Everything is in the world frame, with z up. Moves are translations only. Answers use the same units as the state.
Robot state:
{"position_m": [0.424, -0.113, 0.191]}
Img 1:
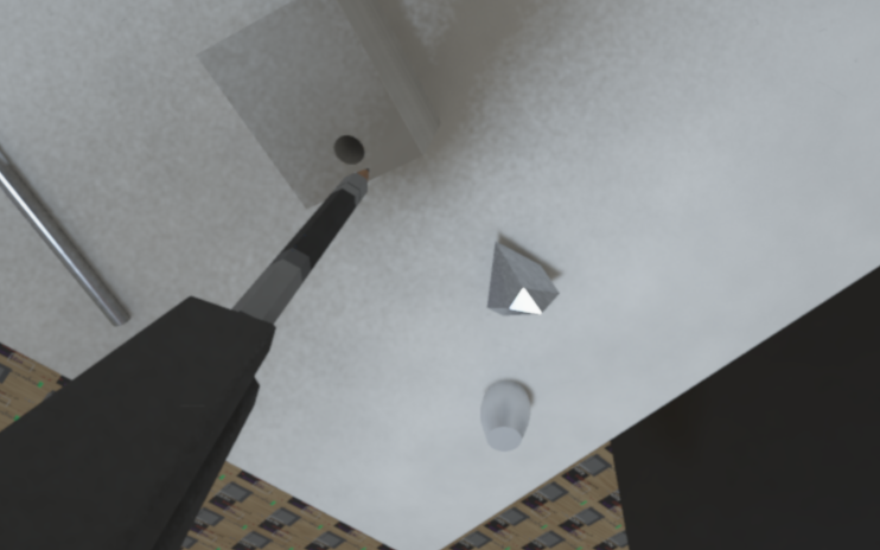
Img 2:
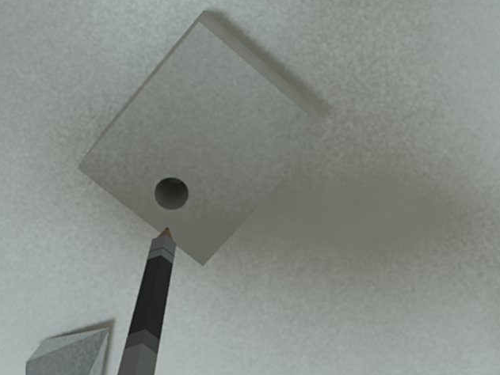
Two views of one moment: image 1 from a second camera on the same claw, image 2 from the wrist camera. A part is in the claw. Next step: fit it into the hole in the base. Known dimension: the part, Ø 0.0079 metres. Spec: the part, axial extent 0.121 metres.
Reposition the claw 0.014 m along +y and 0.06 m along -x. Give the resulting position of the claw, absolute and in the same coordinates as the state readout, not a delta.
[0.364, -0.099, 0.191]
